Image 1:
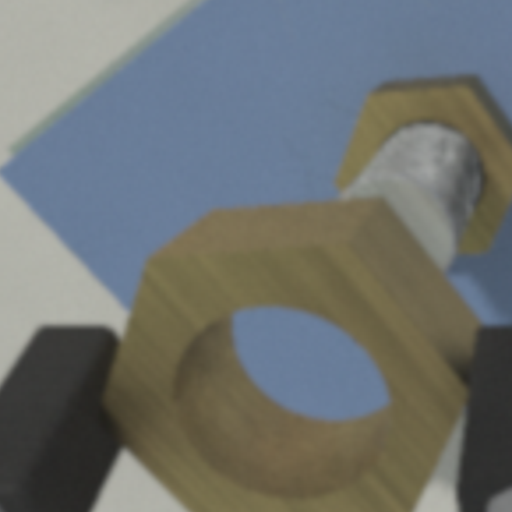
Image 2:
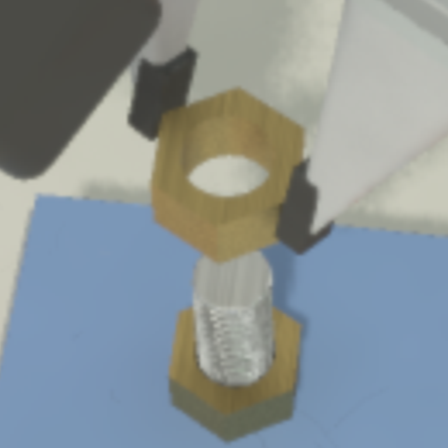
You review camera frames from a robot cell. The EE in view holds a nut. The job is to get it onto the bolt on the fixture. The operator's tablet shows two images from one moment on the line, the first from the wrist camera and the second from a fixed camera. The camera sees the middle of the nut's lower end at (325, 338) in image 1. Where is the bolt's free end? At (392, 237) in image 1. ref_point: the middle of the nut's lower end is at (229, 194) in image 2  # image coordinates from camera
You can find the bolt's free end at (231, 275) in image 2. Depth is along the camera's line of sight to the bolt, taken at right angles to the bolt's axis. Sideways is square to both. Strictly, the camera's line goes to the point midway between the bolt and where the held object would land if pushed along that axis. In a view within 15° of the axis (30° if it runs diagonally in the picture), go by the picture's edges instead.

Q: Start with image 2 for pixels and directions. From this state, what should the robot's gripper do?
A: It's lined up and straight, so slide it straight on.
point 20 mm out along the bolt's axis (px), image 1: (356, 296)
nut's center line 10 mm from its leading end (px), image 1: (295, 387)
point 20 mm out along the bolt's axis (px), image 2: (229, 223)
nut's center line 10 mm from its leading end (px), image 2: (228, 166)
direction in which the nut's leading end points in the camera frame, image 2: [0.03, 0.56, 0.83]
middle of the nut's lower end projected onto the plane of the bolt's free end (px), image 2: (233, 277)
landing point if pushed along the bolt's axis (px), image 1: (388, 237)
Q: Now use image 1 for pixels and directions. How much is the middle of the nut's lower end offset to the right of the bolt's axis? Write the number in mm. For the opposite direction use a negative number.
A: -0.3
